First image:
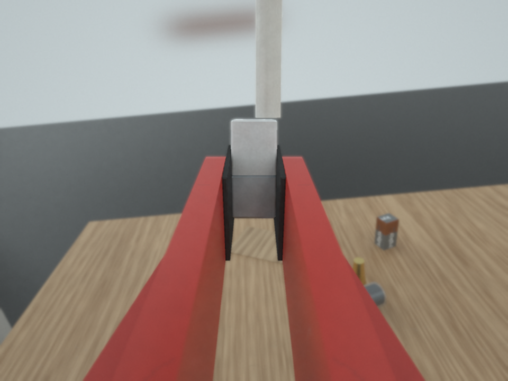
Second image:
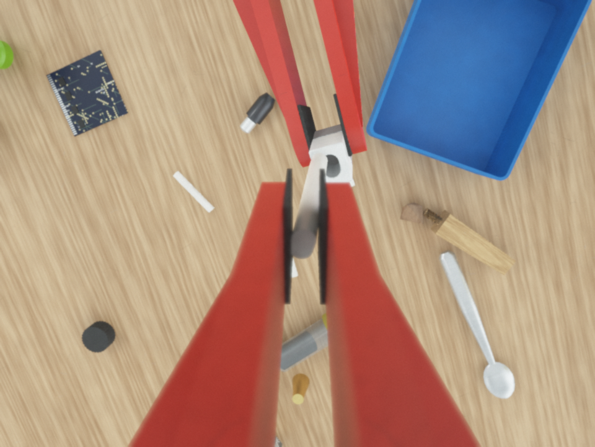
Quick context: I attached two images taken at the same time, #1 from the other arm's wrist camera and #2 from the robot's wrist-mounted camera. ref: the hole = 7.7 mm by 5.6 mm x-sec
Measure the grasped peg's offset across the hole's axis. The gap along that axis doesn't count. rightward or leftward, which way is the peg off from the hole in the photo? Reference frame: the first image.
rightward
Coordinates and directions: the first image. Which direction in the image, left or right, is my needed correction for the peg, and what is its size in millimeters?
Left, 3.5 mm
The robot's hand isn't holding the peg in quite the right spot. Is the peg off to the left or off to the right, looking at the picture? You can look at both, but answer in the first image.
It's off to the right.
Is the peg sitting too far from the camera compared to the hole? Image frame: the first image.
No
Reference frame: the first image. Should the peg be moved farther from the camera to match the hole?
Yes
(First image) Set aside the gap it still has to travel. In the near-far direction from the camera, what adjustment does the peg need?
Move it farther from the camera.
